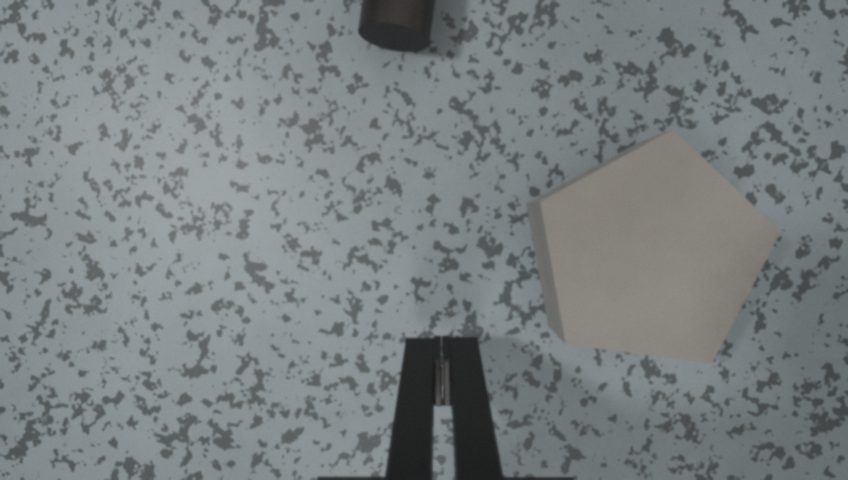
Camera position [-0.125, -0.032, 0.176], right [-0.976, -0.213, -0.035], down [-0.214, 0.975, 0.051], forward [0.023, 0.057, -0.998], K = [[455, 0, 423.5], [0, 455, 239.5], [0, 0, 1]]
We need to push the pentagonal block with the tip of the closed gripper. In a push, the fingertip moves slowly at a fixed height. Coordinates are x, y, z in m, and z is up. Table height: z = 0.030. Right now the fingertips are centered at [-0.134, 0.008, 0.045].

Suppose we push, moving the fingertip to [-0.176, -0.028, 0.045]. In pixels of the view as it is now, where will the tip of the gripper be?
[612, 268]

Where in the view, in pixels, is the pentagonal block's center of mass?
[637, 252]

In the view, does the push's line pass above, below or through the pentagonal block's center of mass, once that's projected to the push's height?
Through it

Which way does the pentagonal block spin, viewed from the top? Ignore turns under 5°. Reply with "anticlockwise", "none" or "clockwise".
none
